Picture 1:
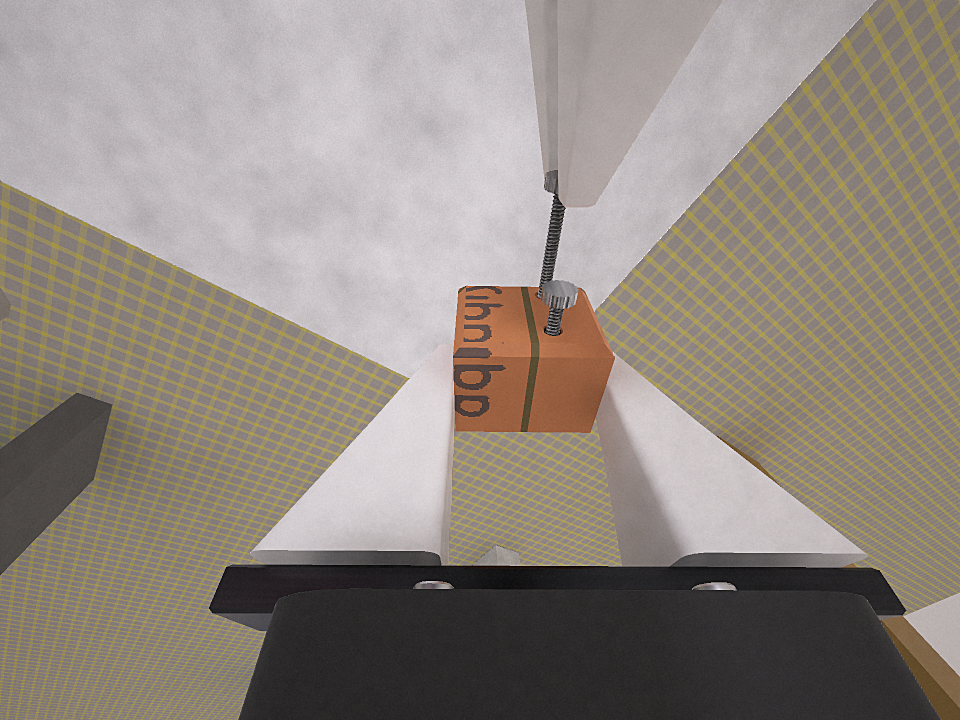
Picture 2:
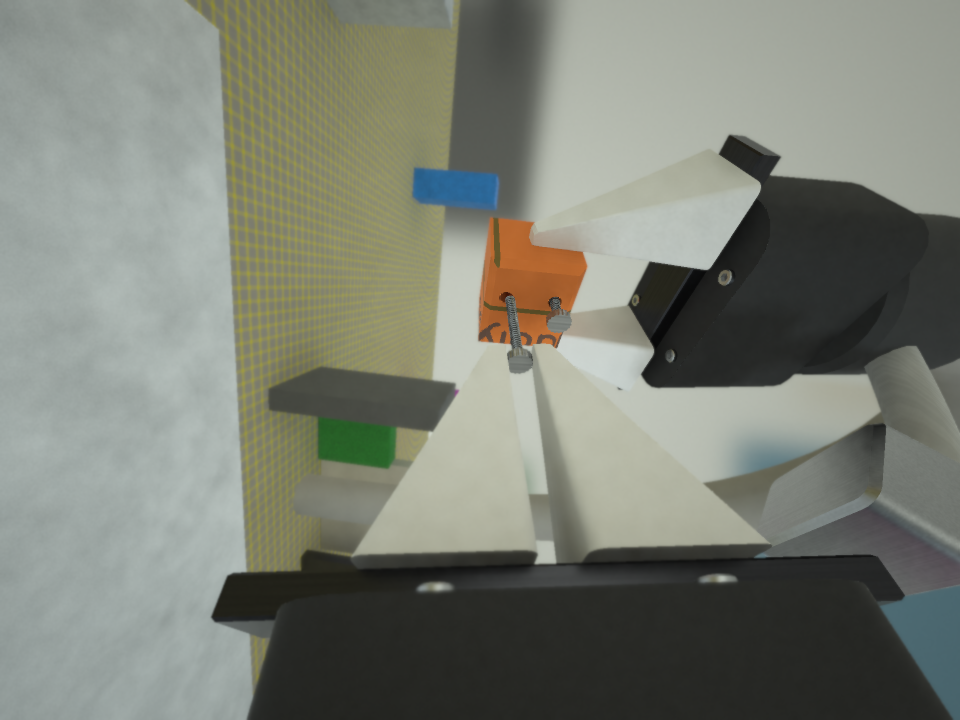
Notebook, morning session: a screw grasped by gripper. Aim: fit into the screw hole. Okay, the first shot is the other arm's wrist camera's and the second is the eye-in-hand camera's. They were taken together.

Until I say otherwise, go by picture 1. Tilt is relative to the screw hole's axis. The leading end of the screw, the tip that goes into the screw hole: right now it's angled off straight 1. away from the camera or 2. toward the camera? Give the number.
1
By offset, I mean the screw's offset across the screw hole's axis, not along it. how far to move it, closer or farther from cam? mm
farther, 1.3 mm
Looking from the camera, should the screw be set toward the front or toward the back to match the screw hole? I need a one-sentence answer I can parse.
It should be set toward the back.
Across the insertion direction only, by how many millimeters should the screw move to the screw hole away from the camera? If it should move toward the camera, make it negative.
+1.3 mm
